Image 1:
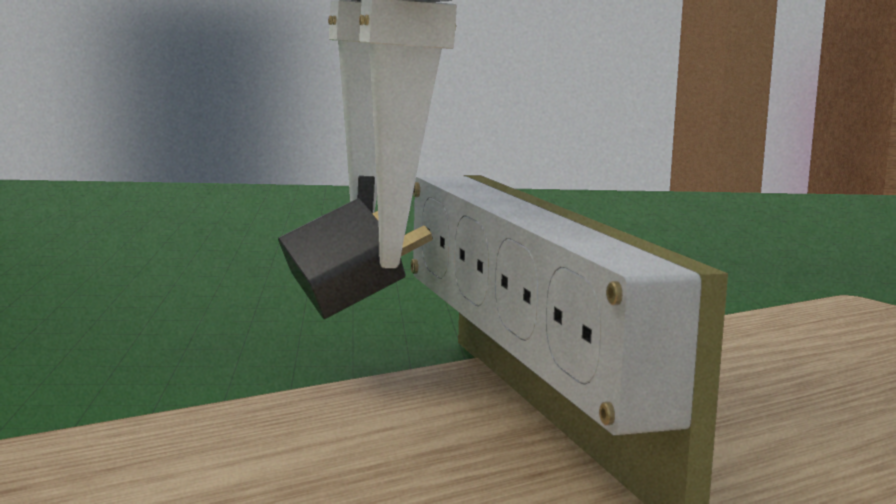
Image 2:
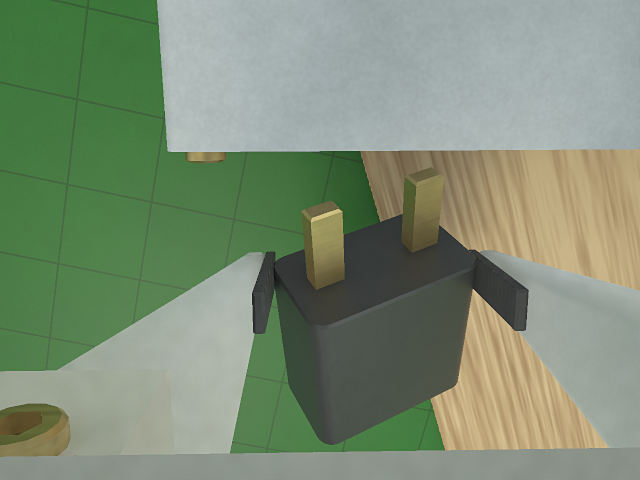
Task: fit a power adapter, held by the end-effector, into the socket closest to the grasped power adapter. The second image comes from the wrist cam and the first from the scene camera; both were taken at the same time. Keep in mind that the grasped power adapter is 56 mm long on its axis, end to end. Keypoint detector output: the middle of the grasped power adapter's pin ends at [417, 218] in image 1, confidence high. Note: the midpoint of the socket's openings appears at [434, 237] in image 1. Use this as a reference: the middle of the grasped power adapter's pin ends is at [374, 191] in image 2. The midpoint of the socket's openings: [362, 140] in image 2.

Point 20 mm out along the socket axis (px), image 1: [390, 238]
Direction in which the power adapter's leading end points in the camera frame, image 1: [0.86, -0.45, 0.24]
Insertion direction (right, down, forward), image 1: [0.95, -0.03, 0.30]
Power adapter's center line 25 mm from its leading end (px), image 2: [373, 289]
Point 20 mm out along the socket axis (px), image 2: [360, 239]
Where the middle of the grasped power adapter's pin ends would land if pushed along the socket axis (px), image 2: [375, 144]
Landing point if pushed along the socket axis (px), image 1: [436, 218]
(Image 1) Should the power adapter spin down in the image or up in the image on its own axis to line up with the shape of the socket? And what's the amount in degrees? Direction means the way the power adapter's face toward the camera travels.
Up, 25 degrees
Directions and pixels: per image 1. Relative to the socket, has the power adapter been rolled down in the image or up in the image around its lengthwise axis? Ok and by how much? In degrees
Down, 25 degrees
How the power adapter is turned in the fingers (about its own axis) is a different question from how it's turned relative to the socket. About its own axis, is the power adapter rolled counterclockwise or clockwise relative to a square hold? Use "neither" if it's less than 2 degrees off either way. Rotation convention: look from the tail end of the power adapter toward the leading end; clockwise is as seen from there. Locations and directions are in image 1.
Clockwise
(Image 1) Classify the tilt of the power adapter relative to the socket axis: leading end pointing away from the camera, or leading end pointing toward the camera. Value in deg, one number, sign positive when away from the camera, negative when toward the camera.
-1
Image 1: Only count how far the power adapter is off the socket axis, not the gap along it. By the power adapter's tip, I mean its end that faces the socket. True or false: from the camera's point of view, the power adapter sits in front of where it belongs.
True
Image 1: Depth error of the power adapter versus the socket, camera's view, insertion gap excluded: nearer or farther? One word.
nearer
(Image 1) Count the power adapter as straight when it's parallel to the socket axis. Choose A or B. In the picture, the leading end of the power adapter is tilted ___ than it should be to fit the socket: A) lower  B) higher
B
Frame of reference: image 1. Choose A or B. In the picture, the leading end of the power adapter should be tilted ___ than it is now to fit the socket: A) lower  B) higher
A
